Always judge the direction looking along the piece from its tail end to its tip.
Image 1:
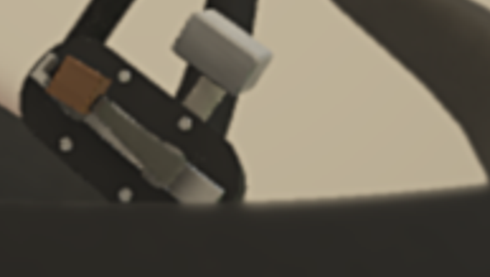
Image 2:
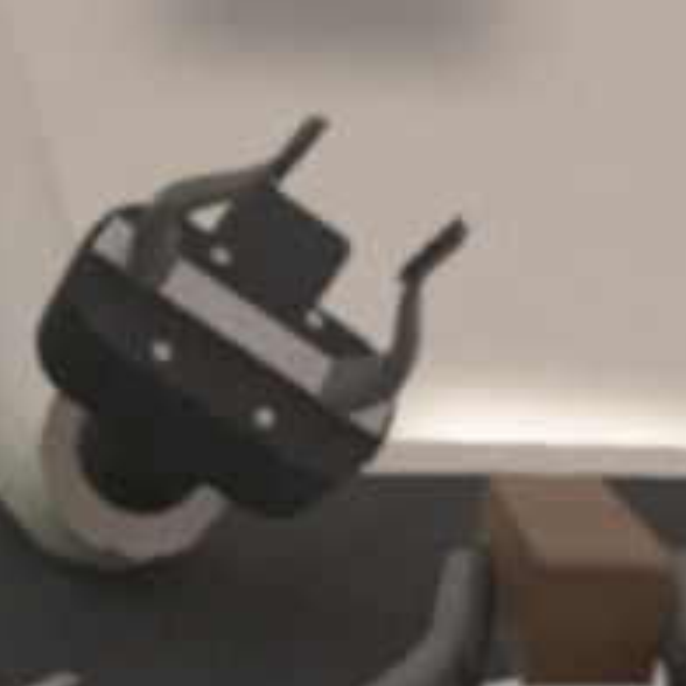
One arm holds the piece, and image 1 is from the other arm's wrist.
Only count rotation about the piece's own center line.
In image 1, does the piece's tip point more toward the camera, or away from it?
toward
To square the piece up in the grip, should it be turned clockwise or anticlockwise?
anticlockwise
